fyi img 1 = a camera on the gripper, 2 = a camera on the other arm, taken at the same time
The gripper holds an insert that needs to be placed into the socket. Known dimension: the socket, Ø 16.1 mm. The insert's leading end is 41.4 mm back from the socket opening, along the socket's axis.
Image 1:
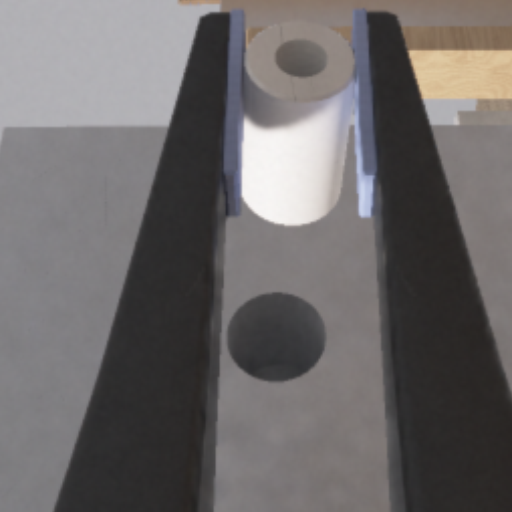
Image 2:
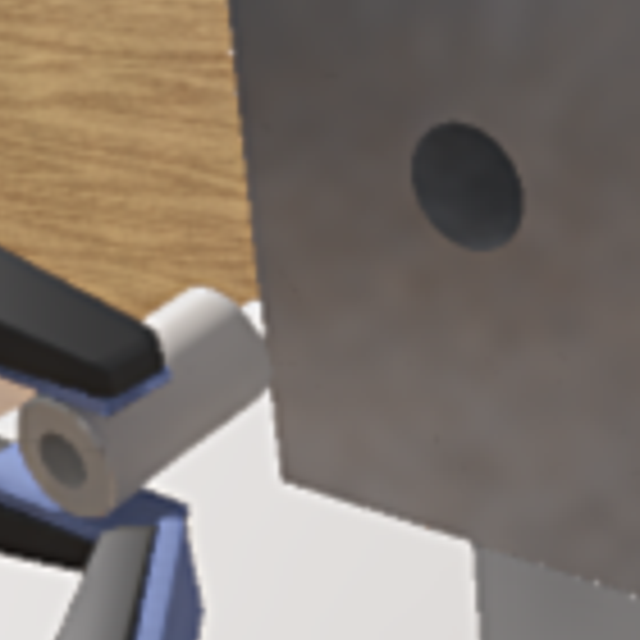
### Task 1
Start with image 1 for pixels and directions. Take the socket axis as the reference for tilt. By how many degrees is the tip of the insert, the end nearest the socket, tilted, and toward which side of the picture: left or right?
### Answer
4° to the left
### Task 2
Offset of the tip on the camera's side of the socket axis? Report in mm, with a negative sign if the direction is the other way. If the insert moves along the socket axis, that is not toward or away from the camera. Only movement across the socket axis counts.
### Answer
2.1
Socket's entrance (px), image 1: (276, 335)
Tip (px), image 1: (290, 183)
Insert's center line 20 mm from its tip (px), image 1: (299, 80)
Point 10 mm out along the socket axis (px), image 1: (275, 301)
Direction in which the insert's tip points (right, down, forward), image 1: [-0.04, 0.73, 0.68]
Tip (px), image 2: (220, 347)
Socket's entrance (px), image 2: (466, 187)
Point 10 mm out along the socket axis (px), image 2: (414, 218)
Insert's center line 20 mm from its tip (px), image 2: (89, 441)
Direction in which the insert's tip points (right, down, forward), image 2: [0.54, -0.50, 0.68]
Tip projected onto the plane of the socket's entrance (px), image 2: (454, 205)
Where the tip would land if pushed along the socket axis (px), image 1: (293, 346)
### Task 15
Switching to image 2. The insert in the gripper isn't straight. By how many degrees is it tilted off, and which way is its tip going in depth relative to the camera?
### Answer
2°, tip toward the camera
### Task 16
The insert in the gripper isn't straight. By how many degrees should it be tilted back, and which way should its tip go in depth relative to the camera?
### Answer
2°, tip away from the camera
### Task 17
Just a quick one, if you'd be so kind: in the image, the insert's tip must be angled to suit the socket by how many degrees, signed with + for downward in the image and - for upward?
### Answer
+3°
